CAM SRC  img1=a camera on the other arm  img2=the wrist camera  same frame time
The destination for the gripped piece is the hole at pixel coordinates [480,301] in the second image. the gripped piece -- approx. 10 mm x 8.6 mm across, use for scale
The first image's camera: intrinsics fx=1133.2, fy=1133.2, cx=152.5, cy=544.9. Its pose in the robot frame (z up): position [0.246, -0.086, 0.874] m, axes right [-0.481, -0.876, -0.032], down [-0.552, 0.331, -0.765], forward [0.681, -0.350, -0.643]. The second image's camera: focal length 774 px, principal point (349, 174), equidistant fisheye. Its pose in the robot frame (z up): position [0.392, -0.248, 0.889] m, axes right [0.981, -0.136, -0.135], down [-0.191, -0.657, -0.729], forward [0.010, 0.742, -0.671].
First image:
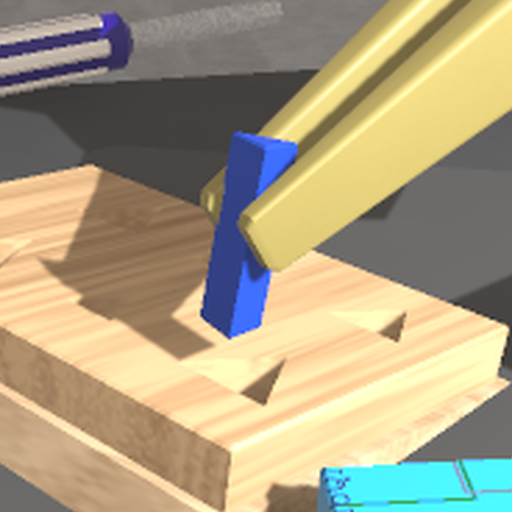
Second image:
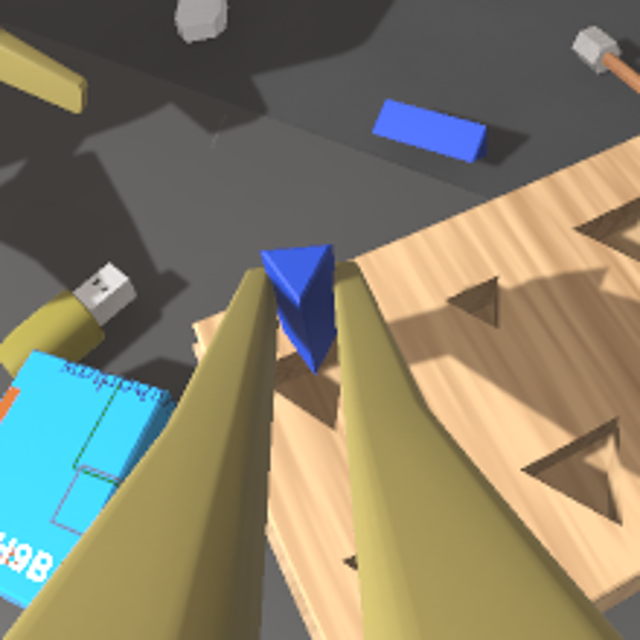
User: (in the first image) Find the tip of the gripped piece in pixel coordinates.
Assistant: (229, 329)
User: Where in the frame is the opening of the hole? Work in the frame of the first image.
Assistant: (103, 306)
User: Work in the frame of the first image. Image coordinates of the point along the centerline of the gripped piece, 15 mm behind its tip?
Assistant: (247, 236)
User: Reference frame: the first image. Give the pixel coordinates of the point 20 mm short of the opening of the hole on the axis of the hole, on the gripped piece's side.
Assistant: (108, 195)
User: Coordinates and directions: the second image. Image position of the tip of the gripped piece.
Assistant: (313, 344)
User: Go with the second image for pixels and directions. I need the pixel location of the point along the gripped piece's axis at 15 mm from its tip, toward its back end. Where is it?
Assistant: (305, 308)
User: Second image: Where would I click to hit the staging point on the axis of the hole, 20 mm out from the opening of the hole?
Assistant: (488, 238)
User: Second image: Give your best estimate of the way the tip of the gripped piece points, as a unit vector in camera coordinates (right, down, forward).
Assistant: [0.03, 0.56, 0.83]
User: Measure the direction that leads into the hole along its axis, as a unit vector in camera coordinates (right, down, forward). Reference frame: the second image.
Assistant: [0.08, 0.64, 0.76]
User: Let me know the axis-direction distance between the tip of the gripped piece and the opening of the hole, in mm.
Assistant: 7.4
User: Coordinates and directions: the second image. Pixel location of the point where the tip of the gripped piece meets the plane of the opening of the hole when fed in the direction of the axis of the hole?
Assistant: (318, 363)
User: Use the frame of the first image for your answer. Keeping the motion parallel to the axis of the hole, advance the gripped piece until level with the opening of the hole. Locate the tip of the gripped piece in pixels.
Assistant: (224, 371)
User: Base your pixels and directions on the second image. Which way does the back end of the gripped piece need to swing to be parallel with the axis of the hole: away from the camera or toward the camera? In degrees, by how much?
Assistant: 6.0° away
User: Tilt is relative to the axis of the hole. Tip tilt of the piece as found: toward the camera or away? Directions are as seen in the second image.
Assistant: As found, the tip is tilted 6.0° away from the camera.
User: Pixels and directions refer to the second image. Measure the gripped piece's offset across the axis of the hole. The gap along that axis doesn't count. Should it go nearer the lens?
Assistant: No
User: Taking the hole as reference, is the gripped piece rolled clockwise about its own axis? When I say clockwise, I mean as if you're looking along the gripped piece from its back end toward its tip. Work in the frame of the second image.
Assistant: Yes
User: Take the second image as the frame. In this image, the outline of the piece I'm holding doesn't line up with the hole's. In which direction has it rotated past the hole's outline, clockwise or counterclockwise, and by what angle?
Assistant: Clockwise, 19.2°.
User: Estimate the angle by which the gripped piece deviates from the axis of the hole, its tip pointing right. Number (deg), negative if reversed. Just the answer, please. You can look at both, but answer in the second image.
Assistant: -2.5
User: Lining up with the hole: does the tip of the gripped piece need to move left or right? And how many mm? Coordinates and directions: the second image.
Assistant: 29.5 mm right
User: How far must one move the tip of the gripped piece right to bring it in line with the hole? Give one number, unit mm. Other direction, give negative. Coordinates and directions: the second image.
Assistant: 29.5
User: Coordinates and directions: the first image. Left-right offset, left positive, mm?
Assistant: -21.5 mm
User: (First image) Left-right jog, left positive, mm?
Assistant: 21.5 mm
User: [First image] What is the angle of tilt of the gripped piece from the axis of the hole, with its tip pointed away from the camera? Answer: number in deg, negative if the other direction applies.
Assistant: -4.6
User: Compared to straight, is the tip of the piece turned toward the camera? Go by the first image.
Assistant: Yes
